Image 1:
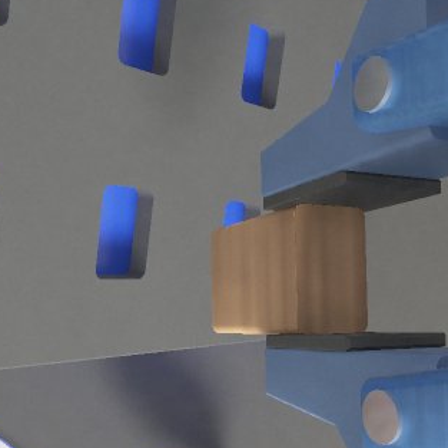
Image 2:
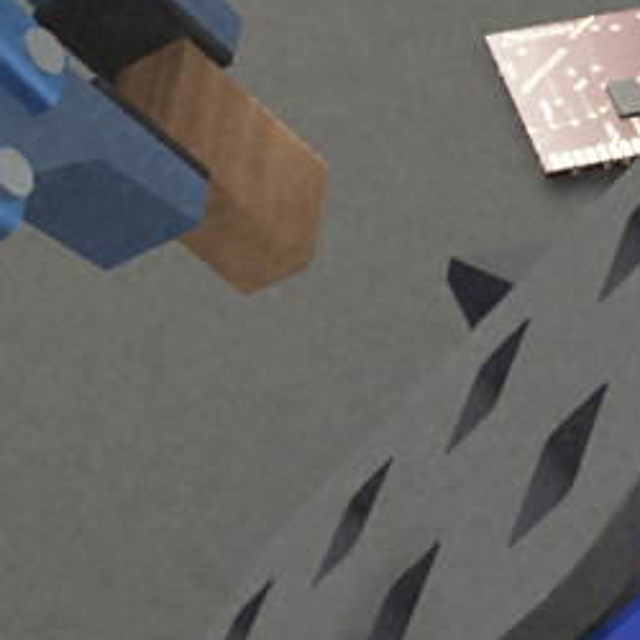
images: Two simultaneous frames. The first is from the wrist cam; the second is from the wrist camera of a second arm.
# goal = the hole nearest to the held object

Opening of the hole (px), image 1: [125, 233]
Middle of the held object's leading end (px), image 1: [242, 281]
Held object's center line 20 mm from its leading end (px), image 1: [322, 270]
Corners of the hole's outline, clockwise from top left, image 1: [104, 183], [154, 190], [144, 279], [94, 279]
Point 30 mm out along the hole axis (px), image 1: [259, 262]
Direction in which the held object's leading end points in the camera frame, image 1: [-0.43, 0.03, 0.90]
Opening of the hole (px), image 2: [487, 386]
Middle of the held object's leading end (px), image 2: [285, 229]
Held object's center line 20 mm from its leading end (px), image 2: [154, 116]
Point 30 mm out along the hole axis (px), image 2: [253, 229]
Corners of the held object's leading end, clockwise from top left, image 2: [259, 195], [329, 161], [312, 265], [241, 299]
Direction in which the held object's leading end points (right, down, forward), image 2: [0.55, 0.51, 0.66]
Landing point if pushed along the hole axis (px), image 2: [492, 369]
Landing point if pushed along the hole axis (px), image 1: [125, 253]
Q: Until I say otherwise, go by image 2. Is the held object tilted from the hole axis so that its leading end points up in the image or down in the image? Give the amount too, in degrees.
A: Down, 5.8 degrees
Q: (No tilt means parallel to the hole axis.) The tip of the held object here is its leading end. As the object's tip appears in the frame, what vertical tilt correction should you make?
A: Tip tilted up
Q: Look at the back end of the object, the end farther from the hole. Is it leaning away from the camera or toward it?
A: Toward it
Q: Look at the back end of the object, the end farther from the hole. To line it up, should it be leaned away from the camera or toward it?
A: Away
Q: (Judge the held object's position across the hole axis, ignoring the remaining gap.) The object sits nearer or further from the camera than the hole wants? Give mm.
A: Further, 2.8 mm.
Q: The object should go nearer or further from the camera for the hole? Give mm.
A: Nearer, 2.8 mm.
